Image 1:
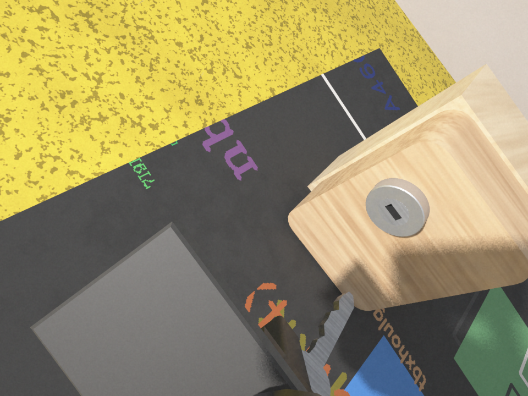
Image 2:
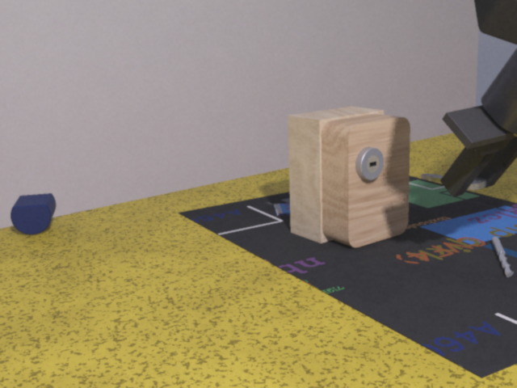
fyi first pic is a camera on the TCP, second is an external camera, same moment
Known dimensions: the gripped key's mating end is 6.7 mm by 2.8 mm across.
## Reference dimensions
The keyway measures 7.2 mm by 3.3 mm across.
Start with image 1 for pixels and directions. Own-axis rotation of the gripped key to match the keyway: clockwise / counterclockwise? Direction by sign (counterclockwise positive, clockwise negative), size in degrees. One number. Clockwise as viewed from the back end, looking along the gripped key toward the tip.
-3
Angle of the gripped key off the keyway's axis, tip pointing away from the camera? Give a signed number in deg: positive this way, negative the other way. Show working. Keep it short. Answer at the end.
Tip at (348, 294)
20 mm back along its center line: (323, 340)
If it were straight, that would be at (318, 337)
The difference has a component of 0.3 px away from the camera
At about 1.63 px/mm, that's 0.3 / 1.63 = 0.2 mm
Its back end leans asin(0.2 / 20) = 1° that way, so its tip points toward the camera
=> -1
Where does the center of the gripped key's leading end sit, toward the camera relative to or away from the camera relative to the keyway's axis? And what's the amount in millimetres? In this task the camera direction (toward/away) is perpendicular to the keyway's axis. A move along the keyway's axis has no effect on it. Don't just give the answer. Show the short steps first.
Image 1: tip at (348, 294), keyway at (393, 212)
Image 2: tip at (421, 176), keyway at (372, 164)
Let g be the gap along the axis, d the offset away from image 1's camera, and s the offset to the right in image 1
s ≈ 3.9 mm
In image 1 it looks 31.4 mm out along the axis: 0.66 g + 0.75 d - 0.01 s = 31.4
In image 2 it looks 1.3 mm across the axis (down is positive): 0.73 d - 0.68 s = 1.3
Solving: g = 41.5 mm, d = 5.4 mm
=> 5.4 mm away
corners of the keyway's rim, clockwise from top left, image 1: (384, 206), (391, 203), (402, 218), (395, 220)
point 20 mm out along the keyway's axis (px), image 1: (371, 241)
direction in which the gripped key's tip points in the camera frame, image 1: [0.52, -0.57, 0.64]
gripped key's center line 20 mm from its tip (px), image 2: (446, 179)
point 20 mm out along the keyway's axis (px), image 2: (393, 168)
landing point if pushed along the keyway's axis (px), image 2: (378, 167)
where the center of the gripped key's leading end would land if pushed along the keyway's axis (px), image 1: (396, 226)
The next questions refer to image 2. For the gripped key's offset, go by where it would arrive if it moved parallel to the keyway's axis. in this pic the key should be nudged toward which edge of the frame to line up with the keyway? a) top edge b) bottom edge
a
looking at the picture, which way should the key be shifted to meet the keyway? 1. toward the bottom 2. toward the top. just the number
2
